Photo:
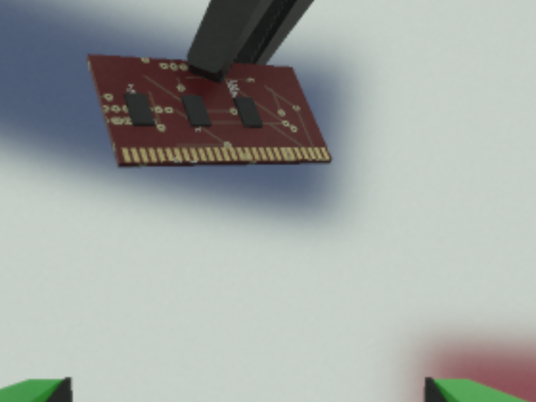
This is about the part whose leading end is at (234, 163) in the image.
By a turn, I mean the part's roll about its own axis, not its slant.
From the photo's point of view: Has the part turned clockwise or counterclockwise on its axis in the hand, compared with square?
clockwise

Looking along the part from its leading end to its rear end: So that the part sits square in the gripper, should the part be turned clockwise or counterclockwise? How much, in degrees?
counterclockwise, 31°

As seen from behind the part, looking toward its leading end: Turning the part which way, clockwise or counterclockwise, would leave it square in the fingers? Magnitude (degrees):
clockwise, 31°
